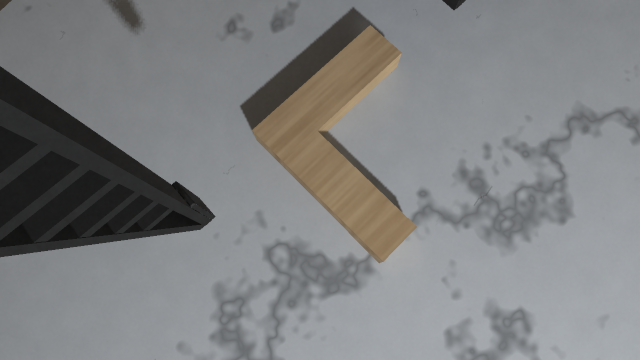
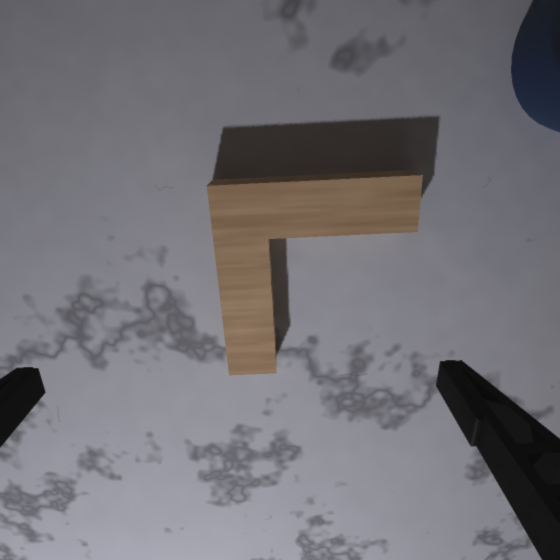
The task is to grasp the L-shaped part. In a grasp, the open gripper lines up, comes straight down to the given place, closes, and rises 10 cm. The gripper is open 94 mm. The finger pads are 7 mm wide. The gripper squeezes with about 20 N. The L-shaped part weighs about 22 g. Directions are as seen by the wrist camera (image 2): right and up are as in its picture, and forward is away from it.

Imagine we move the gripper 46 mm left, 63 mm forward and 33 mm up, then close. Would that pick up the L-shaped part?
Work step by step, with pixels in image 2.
Open fingertips: (19, 257) and (257, 253)
Their height above the table: 6 mm
Way in: a finger hits the L-shaped part at (259, 249).
Answer: No

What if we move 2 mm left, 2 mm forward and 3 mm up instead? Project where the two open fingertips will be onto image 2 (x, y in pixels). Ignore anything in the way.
(38, 363) and (424, 356)

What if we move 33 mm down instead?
(42, 518) and (437, 511)

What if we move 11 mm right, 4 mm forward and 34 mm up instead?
(96, 240) and (475, 233)

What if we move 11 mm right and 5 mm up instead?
(87, 357) and (481, 351)

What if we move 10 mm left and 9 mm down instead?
(2, 416) and (397, 409)

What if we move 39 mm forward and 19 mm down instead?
(112, 406) and (391, 401)

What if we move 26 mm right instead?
(150, 379) and (544, 373)
